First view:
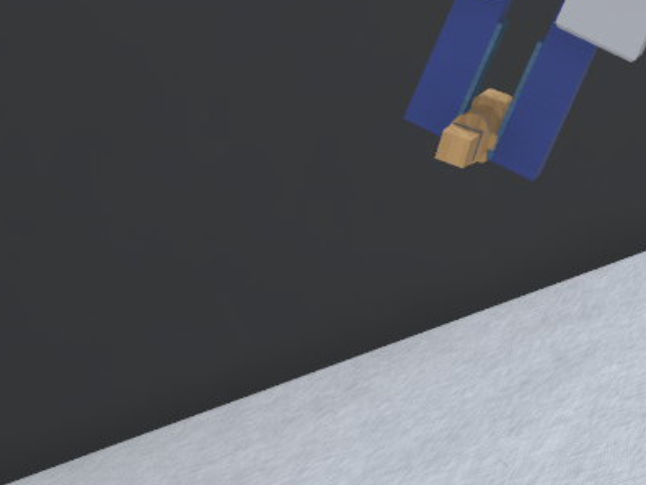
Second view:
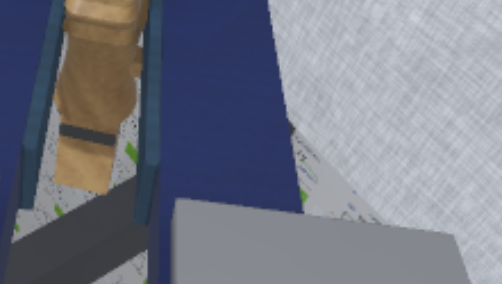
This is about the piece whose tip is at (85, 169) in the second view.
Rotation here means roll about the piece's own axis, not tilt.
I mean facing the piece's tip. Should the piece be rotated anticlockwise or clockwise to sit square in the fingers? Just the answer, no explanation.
clockwise

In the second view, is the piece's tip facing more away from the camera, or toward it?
away
